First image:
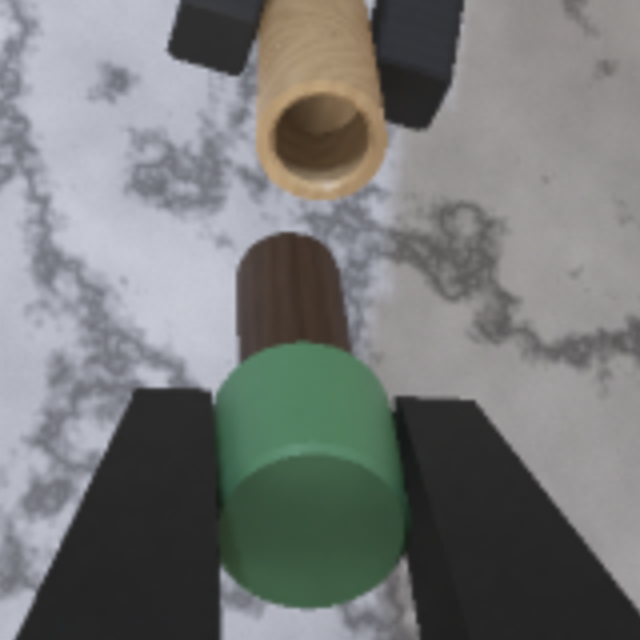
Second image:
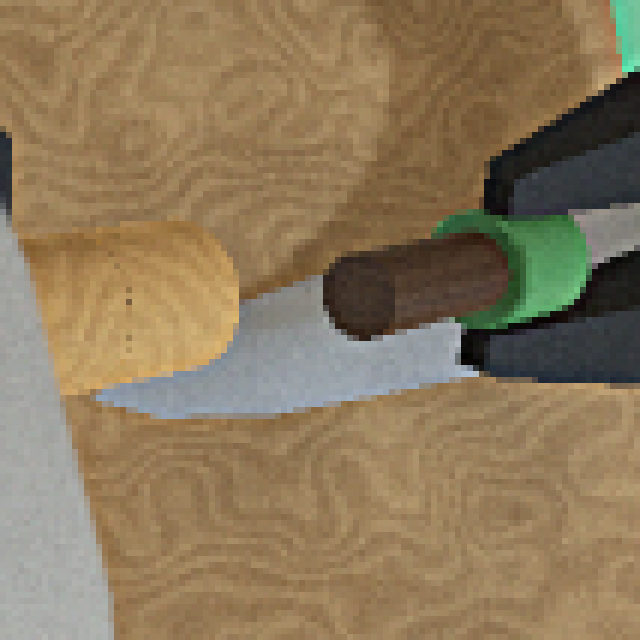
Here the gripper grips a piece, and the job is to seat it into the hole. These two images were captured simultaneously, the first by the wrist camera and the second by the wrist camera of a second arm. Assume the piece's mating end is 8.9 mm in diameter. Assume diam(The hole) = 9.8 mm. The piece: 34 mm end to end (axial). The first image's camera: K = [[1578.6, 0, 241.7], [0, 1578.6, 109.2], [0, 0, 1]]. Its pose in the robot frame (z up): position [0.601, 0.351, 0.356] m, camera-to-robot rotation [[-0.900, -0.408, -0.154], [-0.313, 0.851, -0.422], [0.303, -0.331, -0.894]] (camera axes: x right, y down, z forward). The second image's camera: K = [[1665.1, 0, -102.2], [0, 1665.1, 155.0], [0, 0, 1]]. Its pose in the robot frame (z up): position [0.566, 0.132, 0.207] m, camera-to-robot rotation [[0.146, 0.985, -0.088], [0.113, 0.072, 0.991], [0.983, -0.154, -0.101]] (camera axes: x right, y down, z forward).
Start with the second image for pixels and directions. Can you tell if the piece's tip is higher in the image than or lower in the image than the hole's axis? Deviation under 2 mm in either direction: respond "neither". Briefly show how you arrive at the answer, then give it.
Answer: Tip at (358, 297), hole at (180, 293)
Gap along the axis ≈ 28.8 mm
Pushed straight in, it lands at (174, 331)
Its miss has a component of 36.3 px toward the bottom of the picture
Scale that way ≈ 11.21 px/mm
Offset = 36.3 / 11.21 = 3.2 mm
=> lower
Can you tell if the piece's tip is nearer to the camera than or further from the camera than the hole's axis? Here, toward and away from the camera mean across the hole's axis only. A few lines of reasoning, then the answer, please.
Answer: The second image: tip at (358, 297), hole at (180, 293)
The first image: tip at (288, 279), hole at (321, 141)
Let g be the gap along the axis, d the offset away from the second image's camera, and s the offset downward in the second image
s ≈ 3.2 mm
In the second image it looks 17.5 mm out along the axis: 0.65 g - 0.76 d + 0.01 s = 17.5
In the first image it looks 11.4 mm out along the axis: 0.41 g + 0.77 d - 0.49 s = 11.4
Solving: g = 28.7 mm, d = 1.6 mm
=> further
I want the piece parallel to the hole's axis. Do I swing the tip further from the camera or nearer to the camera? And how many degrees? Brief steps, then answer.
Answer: Tip at (358, 297)
30 mm back along its center line: (517, 260)
If it were straight, that would be at (511, 268)
The difference has a component of 7.7 px nearer to the camera
At about 8.15 px/mm, that's 7.7 / 8.15 = 0.9 mm
Its tail end leans asin(0.9 / 30) = 2° that way, so its tip points further from the camera
=> 2 degrees nearer
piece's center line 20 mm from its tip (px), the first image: (299, 410)
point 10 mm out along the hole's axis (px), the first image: (324, 184)
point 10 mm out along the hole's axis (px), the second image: (249, 282)
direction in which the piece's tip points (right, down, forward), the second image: [-0.77, 0.08, -0.63]
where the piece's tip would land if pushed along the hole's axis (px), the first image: (286, 139)
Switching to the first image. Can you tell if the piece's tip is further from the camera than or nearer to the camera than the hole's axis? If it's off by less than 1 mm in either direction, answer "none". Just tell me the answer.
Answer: none
